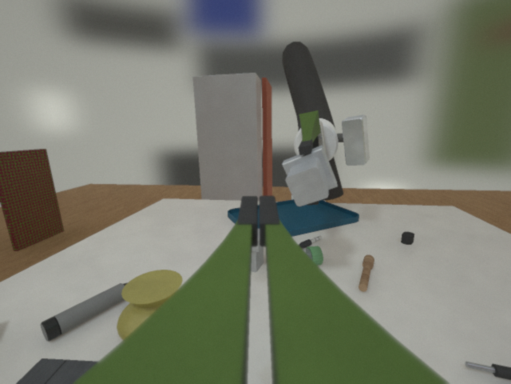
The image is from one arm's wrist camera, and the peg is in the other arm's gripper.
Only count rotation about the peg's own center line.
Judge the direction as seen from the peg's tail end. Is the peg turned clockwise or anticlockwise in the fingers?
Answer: clockwise
